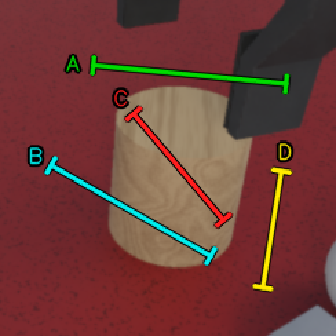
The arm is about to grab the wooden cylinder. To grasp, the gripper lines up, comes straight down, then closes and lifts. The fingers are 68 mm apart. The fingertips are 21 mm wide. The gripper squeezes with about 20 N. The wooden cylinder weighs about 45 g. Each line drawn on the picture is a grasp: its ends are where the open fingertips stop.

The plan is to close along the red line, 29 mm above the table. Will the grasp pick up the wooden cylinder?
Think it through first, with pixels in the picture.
Open fingertips: (133, 113) and (223, 220)
Way in: clear.
The fingers overlap it by 17 mm from their tips.
Width at the pads: 45 mm
Once gripped, the pads press on it head-on.
Weight: about 45 g
Center of mass: (176, 175), 1 mm horizontally from the middle of where it's gripped
The pads can hold that.
Answer: Yes
